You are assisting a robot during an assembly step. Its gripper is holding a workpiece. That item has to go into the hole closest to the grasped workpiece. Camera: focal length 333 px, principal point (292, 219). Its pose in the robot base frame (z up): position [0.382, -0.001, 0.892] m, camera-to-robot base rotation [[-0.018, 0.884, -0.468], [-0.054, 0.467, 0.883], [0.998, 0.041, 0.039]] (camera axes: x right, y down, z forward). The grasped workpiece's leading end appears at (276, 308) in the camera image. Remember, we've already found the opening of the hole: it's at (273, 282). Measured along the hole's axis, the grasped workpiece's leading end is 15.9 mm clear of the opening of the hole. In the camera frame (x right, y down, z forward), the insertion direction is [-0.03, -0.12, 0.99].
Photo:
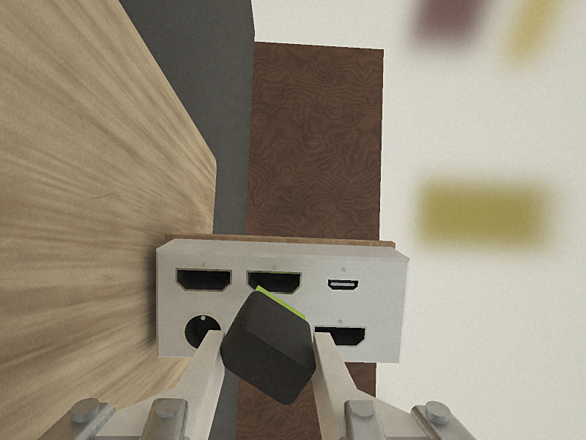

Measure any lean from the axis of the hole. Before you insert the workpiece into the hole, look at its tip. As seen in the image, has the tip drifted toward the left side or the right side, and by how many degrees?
The right side, 2 degrees
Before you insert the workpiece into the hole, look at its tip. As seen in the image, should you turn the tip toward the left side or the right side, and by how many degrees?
The left side, 2 degrees
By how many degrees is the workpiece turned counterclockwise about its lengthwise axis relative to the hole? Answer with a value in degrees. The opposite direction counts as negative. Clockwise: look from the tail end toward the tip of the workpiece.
-30
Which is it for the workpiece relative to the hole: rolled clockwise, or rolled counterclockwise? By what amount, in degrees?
30° clockwise
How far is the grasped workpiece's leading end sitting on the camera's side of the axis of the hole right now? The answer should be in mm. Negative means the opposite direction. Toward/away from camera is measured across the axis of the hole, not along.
-6
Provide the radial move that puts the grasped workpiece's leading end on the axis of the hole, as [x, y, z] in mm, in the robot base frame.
[-5.1, -3.5, -1.6]
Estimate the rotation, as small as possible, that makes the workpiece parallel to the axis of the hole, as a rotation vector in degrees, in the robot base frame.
[-2, -1, 6]
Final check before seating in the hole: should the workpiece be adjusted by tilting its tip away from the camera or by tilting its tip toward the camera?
It should be adjusted by tilting its tip 6° toward the camera.
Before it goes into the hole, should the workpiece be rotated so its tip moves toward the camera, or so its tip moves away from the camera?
It should be rotated so its tip moves toward the camera.
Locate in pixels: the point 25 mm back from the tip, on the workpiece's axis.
(272, 329)
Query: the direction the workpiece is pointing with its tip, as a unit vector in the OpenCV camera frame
[0.00, -0.02, 1.00]
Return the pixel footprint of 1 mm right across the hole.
2.1
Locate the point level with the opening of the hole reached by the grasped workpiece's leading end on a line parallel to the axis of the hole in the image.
(276, 295)
